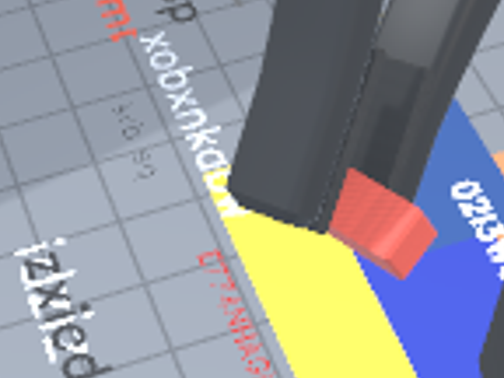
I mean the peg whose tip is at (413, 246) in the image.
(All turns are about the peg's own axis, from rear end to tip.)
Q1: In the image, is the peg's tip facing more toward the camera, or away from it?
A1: toward
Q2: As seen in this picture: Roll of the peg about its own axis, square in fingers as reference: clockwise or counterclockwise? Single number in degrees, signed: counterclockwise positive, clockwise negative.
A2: -19.4
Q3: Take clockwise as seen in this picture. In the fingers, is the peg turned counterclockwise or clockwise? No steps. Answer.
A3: clockwise
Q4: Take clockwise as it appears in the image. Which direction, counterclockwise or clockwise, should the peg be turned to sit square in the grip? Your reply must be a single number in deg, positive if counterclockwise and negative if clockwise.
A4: 19.4
